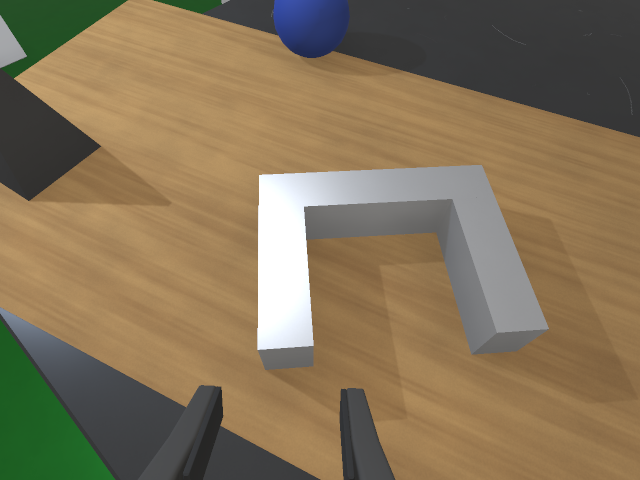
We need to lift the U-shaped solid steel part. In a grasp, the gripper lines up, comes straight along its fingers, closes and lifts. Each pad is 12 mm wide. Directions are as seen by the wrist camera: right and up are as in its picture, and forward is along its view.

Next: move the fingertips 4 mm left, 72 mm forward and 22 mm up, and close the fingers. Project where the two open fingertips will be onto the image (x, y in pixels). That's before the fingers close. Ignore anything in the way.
[250, 297] and [324, 298]

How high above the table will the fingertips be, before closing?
12 mm

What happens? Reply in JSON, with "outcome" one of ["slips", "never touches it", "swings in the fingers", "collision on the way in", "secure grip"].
{"outcome": "swings in the fingers"}
